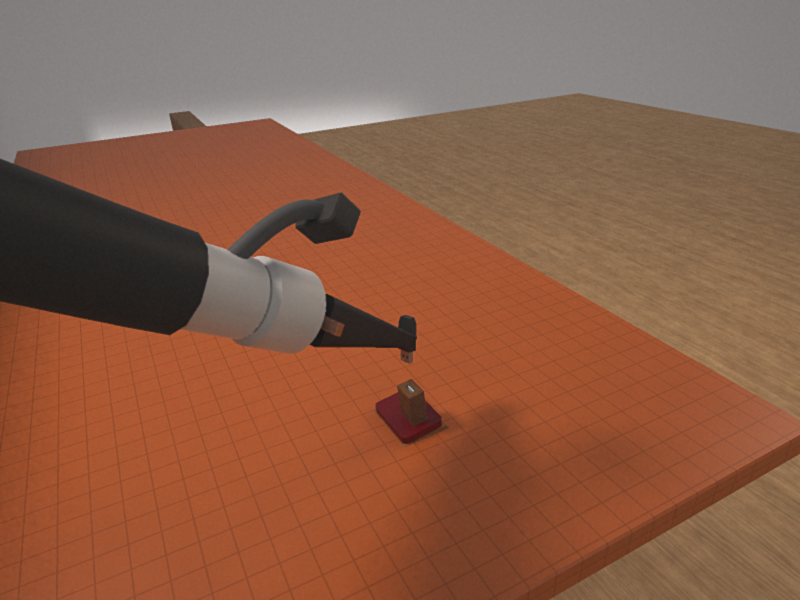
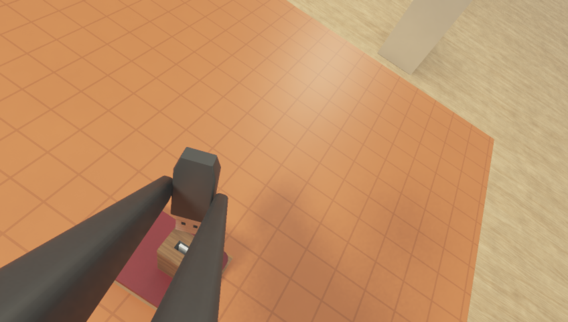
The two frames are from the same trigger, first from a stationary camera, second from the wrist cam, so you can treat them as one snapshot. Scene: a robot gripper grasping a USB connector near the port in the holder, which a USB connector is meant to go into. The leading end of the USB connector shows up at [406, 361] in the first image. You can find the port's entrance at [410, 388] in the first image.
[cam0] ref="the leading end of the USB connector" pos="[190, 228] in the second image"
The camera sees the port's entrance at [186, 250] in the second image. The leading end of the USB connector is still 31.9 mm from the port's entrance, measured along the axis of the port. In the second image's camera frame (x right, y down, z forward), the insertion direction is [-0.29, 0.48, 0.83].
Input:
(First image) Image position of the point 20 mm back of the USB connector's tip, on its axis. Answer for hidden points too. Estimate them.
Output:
[407, 341]
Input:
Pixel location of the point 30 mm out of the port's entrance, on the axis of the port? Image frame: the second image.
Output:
[190, 232]
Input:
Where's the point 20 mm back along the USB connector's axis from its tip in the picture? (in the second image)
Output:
[193, 199]
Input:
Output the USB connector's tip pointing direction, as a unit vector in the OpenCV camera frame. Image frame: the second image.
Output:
[-0.25, 0.73, 0.64]
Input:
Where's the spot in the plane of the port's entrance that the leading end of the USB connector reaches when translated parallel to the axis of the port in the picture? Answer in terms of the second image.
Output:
[186, 248]
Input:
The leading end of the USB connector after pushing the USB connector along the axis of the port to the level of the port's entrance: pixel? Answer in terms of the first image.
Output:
[410, 387]
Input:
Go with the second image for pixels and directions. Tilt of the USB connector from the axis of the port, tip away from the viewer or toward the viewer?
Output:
Toward
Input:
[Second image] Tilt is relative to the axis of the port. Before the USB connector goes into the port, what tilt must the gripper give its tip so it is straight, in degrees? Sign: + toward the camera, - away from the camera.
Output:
-18°
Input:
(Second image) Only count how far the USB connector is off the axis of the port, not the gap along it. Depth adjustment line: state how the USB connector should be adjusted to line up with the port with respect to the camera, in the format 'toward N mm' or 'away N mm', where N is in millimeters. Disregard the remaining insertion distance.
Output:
toward 1.1 mm
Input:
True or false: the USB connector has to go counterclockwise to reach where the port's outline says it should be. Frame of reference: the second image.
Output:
False.
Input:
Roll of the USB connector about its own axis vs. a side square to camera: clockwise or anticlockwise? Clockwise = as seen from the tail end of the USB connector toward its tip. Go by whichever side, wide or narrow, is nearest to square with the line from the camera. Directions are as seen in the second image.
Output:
Clockwise
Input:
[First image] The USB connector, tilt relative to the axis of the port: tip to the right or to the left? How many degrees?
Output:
9° left
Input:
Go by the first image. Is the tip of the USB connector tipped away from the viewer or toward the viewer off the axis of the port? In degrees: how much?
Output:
16° toward
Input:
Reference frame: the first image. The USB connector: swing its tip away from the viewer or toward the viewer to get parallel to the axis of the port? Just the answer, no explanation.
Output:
Away
